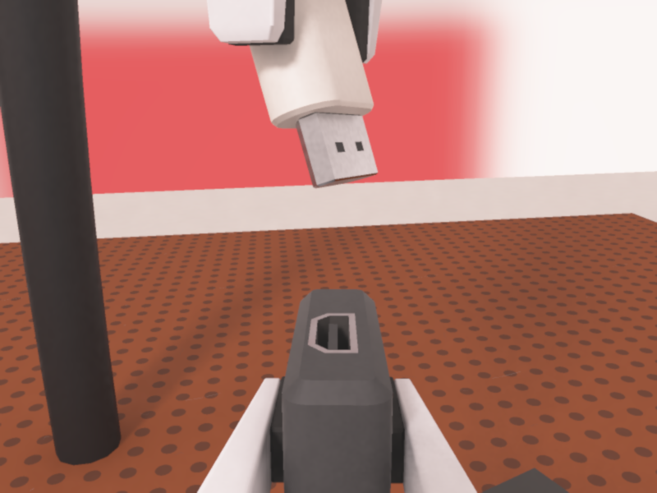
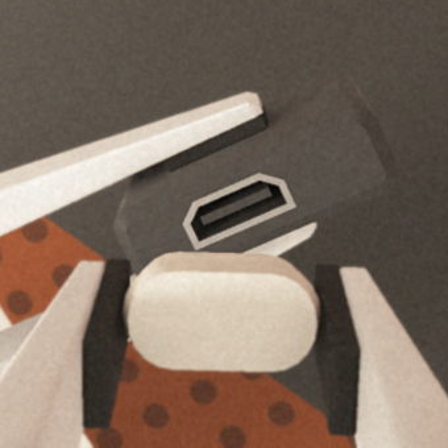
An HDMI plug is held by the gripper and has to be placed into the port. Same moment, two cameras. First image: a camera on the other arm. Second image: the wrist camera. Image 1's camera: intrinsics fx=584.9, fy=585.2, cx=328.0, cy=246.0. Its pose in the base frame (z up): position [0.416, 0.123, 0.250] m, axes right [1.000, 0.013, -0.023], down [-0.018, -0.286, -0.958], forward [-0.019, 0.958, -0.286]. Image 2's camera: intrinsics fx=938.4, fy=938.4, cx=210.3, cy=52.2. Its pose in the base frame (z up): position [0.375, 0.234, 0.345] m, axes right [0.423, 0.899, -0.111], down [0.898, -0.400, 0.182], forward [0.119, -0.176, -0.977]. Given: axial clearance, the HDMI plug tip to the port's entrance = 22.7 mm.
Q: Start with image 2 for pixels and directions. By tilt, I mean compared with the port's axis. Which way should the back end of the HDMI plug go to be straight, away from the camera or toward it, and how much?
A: Away from the camera, 18 degrees.

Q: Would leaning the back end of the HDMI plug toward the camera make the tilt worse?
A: Yes

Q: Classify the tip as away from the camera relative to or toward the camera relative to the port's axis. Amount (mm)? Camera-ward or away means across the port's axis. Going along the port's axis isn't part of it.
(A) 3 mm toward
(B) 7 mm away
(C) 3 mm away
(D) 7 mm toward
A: C

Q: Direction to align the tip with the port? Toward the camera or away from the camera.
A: Toward

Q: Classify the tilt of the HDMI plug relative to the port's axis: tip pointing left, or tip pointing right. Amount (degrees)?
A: 1° left

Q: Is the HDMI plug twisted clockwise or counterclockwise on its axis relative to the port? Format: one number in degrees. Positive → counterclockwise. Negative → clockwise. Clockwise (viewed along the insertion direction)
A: -26

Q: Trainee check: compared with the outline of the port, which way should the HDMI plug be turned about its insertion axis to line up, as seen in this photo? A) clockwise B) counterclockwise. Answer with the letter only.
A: B
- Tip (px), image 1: (344, 181)
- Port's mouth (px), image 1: (332, 331)
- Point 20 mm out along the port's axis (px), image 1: (332, 199)
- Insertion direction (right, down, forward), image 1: [0.00, 0.98, 0.21]
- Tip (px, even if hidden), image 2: (220, 288)
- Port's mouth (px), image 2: (235, 208)
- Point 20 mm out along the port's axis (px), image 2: (234, 260)
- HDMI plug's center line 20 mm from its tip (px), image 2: (221, 306)
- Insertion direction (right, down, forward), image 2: [0.04, -0.17, 0.99]
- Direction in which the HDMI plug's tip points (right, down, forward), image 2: [0.00, 0.15, 0.99]
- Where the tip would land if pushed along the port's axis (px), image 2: (224, 224)
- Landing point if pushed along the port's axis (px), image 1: (343, 338)

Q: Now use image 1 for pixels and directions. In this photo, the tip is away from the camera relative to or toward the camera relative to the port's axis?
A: Toward

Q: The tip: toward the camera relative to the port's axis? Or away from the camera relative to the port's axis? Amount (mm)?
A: 3 mm toward
